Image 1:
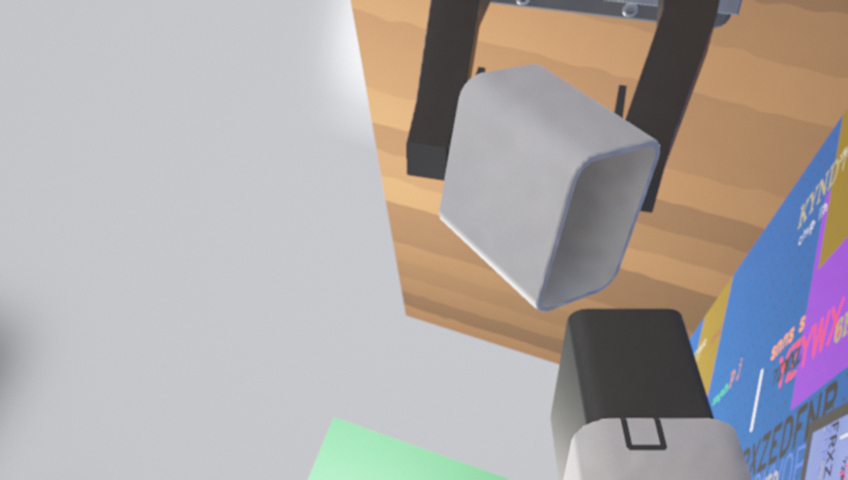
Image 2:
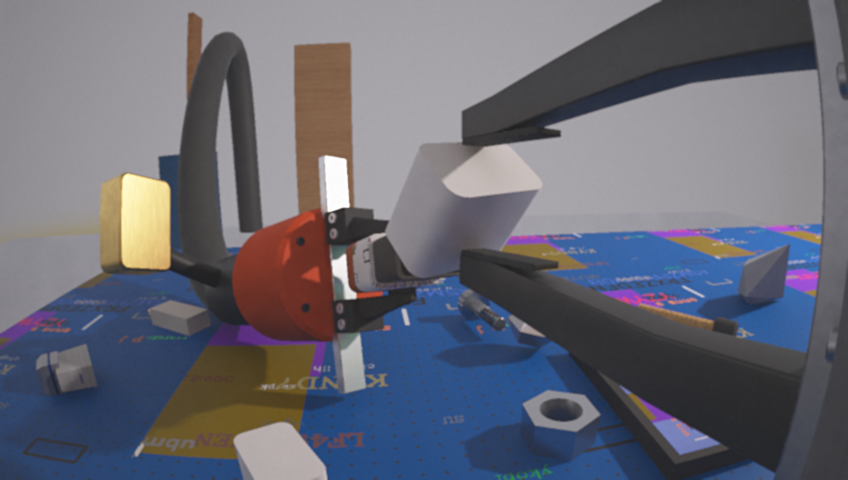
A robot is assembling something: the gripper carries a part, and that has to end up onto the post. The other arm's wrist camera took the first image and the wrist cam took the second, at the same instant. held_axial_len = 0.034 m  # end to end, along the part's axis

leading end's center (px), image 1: (597,229)
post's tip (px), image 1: (612,371)
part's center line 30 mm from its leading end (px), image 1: (502,155)
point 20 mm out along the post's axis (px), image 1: (594,291)
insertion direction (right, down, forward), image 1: [0.00, 0.67, -0.74]
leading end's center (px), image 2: (442,243)
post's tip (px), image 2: (433,252)
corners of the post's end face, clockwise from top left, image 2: (392,229), (465,227), (470,273), (397,279)
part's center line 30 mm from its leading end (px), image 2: (478,176)
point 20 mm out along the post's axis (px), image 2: (459,245)
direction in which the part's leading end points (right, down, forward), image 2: [-0.33, 0.68, 0.65]
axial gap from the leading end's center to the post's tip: 26.5 mm
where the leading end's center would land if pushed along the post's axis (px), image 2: (409,254)
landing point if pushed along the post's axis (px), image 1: (621,333)

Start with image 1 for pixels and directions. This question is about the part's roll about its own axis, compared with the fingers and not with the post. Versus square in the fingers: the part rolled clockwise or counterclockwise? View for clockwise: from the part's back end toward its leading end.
counterclockwise

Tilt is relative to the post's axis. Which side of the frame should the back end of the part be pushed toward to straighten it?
Right

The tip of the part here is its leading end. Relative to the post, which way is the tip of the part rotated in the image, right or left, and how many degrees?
Right, 32 degrees

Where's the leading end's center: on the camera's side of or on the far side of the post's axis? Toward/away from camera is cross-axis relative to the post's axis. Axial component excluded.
camera's side

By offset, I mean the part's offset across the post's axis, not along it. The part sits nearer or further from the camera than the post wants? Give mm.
Nearer, 10.0 mm.

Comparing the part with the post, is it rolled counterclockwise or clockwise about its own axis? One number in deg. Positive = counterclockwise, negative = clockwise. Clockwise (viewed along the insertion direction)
10

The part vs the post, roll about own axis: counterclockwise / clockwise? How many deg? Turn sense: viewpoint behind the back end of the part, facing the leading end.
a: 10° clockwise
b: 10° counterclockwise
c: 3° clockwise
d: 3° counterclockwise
b
